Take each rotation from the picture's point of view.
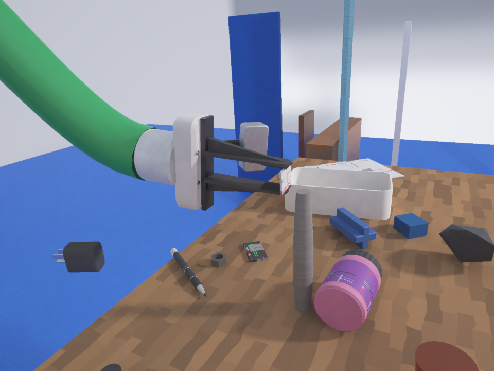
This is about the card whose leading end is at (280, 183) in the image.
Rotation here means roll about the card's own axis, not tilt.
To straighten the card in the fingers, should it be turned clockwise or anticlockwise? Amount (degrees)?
Clockwise, 4 degrees
